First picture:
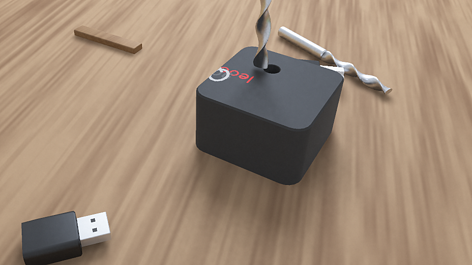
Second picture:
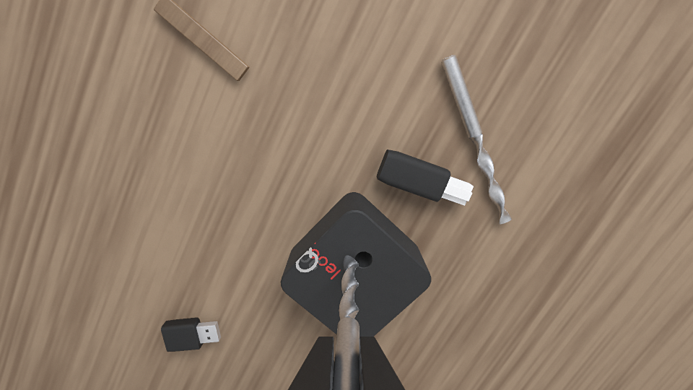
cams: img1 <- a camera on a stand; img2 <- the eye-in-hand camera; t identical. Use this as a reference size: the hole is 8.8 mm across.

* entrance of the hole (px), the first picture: (271, 68)
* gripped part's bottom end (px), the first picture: (260, 66)
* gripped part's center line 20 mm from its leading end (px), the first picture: (262, 30)
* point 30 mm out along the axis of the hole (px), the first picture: (278, 15)
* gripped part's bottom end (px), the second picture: (351, 260)
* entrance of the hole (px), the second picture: (363, 259)
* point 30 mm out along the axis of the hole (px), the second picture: (366, 291)
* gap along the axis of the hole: 2 mm
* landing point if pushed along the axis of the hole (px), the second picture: (351, 258)
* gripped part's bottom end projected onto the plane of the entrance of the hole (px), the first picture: (260, 69)

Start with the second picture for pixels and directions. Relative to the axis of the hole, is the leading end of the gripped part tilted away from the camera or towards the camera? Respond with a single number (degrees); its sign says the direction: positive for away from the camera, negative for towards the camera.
1

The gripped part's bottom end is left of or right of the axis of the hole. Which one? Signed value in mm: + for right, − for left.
-6

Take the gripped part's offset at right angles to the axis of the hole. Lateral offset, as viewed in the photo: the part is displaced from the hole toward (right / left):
Left

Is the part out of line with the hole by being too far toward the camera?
Yes
